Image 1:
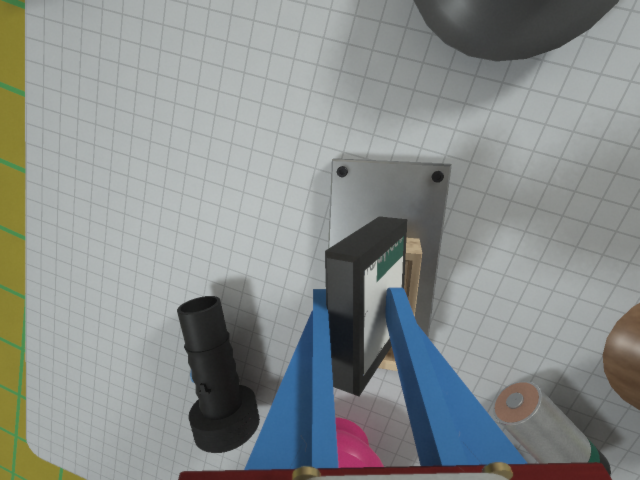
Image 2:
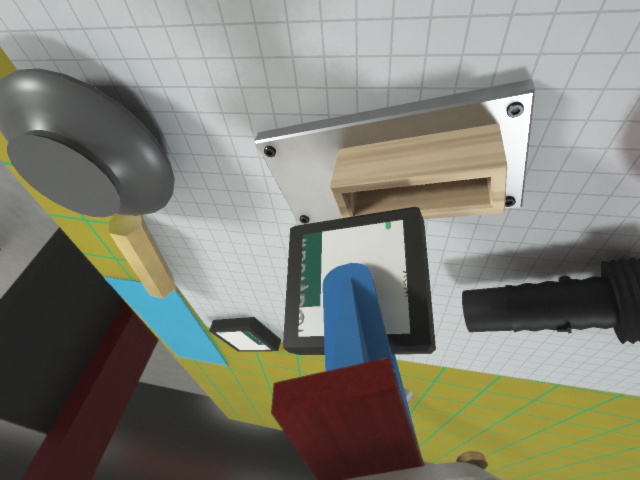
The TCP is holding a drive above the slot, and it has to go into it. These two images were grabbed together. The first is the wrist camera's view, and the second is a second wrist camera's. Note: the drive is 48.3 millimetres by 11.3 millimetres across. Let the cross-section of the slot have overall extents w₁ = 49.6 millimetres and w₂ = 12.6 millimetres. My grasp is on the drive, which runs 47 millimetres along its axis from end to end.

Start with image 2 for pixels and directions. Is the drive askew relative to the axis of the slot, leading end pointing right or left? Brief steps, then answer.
Leading end at (354, 221)
10 mm back along its center line: (355, 246)
If it were straight, that would be at (351, 242)
The difference has a component of 3.8 px right
At about 2.79 px/mm, that's 3.8 / 2.79 = 1.4 mm
Its rear end leans asin(1.4 / 10) = 8° that way, so its leading end points left
So: Left

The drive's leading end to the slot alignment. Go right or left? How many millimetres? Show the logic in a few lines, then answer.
Leading end at (354, 221), slot at (414, 200)
Gap along the axis ≈ 7.3 mm
Pushed straight in, it lands at (357, 207)
Its miss has a component of 56.5 px left
Scale that way ≈ 2.73 px/mm
Offset = 56.5 / 2.73 = 20.7 mm
So: Right, 20.7 mm

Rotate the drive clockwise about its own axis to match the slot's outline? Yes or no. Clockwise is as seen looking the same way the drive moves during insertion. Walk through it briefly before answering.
Across its leading end, its midline runs from (300, 229) to (417, 211)
Matched to the slot, that would run from (298, 228) to (417, 213)
So it's rolled about 3° counterclockwise
So: Yes

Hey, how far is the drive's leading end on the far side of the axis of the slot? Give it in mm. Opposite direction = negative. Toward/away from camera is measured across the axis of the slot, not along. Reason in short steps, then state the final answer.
Image 2: leading end at (354, 221), slot at (414, 200)
Image 1: leading end at (392, 273), slot at (389, 313)
Let g be the gap along the axis, d the offset away from image 2's camera, and s the offset to the right in image 2
s ≈ -20.7 mm
In image 2 it looks 8.0 mm out along the axis: 0.7 g + 0.71 d + 0.08 s = 8.0
In image 1 it looks 0.2 mm across the axis (right is positive): -0.95 d - 0.3 s = 0.2
Solving: g = 7.4 mm, d = 6.3 mm
So: 6.3

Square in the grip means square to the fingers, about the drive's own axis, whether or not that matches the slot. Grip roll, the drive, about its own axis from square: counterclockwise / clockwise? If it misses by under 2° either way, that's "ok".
ok

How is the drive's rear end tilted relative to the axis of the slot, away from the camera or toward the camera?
Away

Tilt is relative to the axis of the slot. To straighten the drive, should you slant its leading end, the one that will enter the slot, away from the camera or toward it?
away
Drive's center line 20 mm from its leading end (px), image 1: (373, 293)
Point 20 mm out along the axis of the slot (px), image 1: (388, 336)
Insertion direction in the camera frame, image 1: [0.22, -0.27, 0.94]
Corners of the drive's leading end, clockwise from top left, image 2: (295, 225), (415, 206), (419, 216), (304, 233)
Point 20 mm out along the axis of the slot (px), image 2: (413, 243)
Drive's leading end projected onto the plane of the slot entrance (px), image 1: (392, 267)
